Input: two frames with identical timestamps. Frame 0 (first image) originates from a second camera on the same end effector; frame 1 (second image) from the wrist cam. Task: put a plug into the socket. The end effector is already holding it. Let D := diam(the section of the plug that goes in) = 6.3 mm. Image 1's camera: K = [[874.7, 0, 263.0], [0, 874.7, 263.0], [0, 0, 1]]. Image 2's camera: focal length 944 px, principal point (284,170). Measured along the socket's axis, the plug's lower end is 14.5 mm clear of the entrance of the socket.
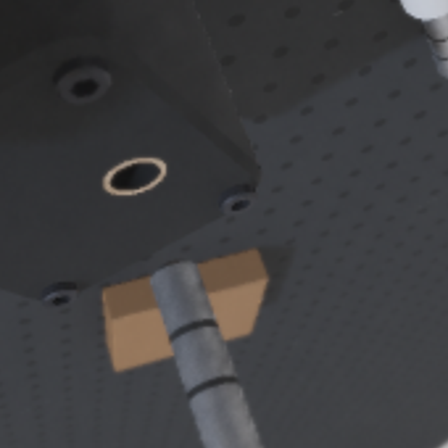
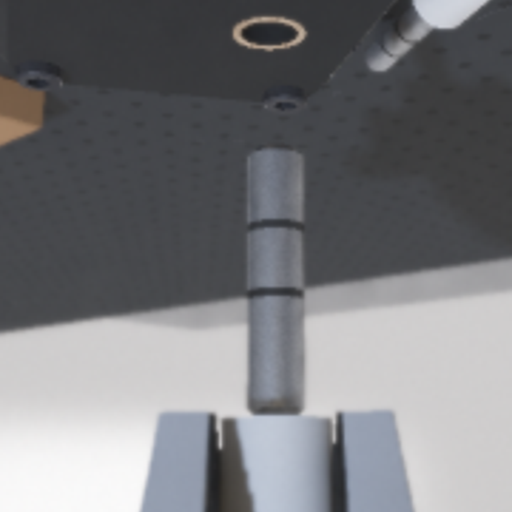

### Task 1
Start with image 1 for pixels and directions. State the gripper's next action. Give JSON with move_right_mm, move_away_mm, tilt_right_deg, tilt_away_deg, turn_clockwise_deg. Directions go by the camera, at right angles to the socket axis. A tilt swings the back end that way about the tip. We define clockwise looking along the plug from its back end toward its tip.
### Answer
{"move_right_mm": -0.7, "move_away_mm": 0.2, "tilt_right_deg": 0, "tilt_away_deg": 0, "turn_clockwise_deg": 0}
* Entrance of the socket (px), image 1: (135,176)
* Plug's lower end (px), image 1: (171,268)
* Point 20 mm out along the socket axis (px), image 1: (179,308)
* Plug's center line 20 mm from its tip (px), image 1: (221,413)
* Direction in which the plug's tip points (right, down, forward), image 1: [-0.34, -0.86, 0.37]
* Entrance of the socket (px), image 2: (269,33)
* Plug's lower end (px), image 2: (275,149)
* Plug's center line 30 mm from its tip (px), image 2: (276,417)
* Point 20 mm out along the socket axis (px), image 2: (269,194)
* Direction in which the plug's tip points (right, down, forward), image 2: [-0.01, -0.96, 0.29]
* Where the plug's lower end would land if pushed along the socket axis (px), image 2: (274,34)
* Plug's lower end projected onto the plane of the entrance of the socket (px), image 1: (140,174)
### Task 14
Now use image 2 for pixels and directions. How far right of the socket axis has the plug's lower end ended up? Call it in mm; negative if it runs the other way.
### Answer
0.7
